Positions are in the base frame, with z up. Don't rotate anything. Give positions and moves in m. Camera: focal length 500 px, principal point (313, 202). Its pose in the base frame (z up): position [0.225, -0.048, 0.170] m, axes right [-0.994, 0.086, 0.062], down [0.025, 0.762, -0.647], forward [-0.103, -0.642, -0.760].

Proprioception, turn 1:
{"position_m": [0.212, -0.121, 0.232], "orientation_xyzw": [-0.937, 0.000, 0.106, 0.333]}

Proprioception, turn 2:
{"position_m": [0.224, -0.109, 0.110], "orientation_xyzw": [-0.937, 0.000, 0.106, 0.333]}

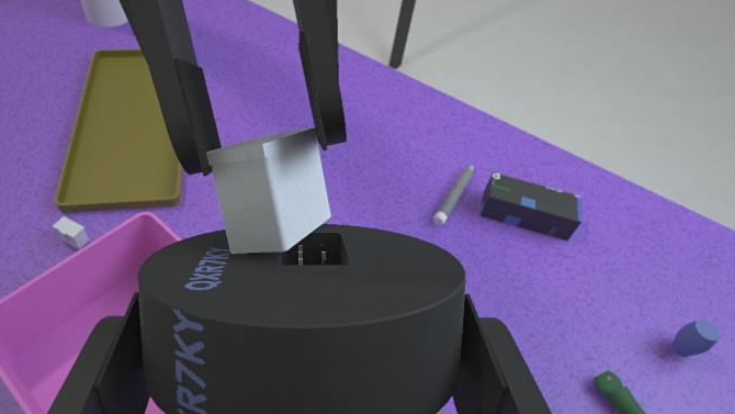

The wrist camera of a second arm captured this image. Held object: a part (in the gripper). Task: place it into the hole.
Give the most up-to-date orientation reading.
[-0.937, 0.000, 0.106, 0.333]
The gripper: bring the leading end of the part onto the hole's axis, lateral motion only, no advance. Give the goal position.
[0.219, -0.107, 0.111]
